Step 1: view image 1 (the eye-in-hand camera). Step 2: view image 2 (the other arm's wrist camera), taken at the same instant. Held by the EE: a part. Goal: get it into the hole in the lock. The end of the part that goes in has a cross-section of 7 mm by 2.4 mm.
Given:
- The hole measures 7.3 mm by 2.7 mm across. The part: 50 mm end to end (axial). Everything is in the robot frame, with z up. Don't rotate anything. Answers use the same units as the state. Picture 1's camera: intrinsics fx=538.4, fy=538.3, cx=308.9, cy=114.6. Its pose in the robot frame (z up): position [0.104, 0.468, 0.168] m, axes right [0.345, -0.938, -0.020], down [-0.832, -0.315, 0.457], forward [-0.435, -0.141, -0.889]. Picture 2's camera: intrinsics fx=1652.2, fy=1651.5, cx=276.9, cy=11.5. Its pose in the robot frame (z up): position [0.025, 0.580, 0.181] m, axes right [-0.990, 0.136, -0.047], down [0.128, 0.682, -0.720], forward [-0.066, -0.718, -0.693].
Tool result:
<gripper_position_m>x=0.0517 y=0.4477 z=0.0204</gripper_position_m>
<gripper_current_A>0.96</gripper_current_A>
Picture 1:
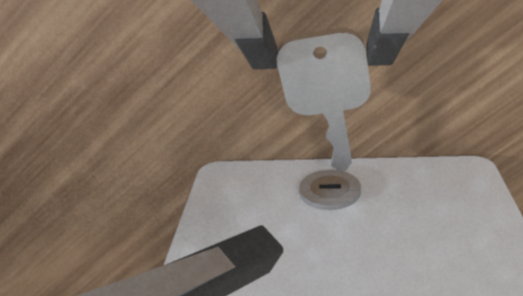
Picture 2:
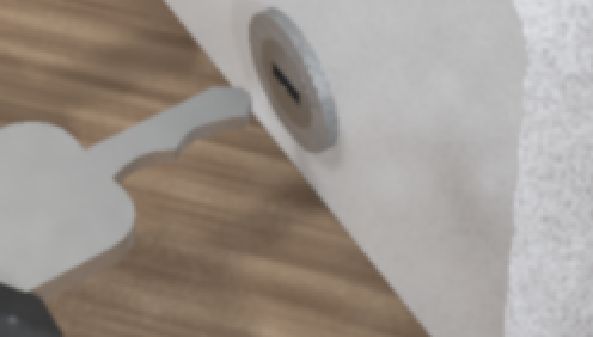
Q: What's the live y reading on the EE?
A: 0.4477 m

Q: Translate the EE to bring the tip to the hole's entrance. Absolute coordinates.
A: x=0.0466 y=0.4502 z=0.0250

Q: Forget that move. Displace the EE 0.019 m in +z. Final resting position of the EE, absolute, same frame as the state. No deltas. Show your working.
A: Now at x=0.0517 y=0.4477 z=0.0204
Move by x=0.0000 y=0.0000 z=0.0190
x: 0.0517 + 0.0000 = 0.0517
y: 0.4477 + 0.0000 = 0.4477
z: 0.0204 + 0.0190 = 0.0394
Answer: x=0.0517 y=0.4477 z=0.0394
